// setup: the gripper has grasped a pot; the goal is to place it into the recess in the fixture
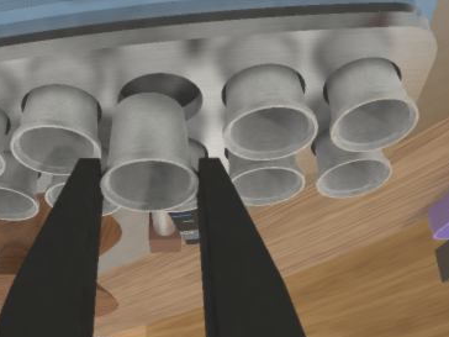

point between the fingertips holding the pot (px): [149, 174]
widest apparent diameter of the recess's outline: 85 px
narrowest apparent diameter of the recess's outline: 53 px
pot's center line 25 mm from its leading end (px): [149, 179]
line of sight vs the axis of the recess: 51 degrees
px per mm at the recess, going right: 3.0
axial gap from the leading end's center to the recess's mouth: 2.7 mm
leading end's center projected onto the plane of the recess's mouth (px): [148, 110]
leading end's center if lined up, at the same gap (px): [160, 108]
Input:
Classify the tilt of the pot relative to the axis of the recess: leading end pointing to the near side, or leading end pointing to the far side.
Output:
far side
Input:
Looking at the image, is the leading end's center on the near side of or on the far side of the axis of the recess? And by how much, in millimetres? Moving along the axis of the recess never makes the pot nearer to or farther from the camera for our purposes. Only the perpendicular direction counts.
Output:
far side, 4.8 mm
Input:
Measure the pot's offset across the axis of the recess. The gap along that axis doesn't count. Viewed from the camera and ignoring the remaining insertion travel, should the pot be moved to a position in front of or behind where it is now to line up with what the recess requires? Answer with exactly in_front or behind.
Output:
in_front
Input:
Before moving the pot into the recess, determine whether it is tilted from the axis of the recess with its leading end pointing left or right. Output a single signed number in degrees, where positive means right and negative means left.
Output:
-1
